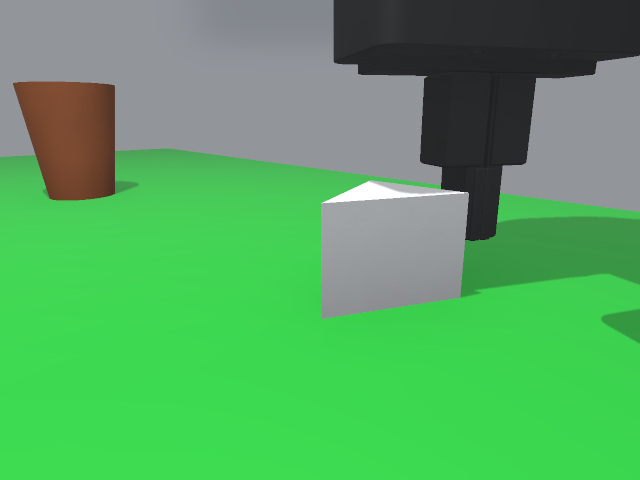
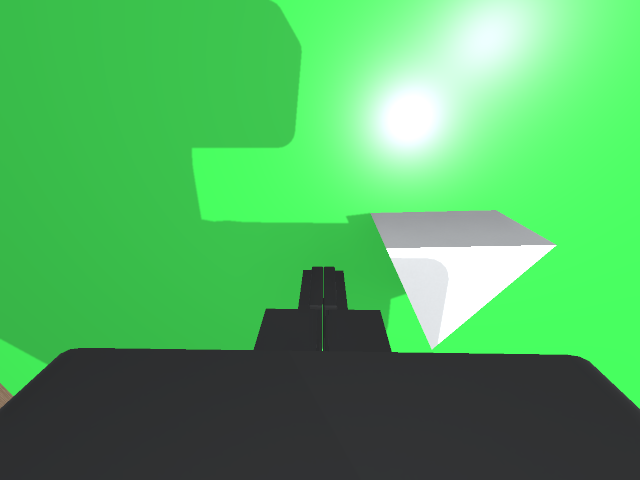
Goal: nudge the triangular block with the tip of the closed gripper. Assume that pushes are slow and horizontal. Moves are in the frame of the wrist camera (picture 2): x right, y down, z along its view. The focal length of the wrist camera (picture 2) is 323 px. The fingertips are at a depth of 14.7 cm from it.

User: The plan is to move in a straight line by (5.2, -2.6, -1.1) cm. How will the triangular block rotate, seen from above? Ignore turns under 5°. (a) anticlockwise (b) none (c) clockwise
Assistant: c

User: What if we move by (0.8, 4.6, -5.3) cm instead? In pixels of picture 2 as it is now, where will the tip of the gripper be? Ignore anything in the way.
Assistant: (351, 471)

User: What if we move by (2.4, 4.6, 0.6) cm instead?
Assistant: (373, 382)

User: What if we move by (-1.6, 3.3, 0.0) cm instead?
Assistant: (287, 361)

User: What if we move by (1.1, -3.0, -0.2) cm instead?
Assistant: (347, 221)
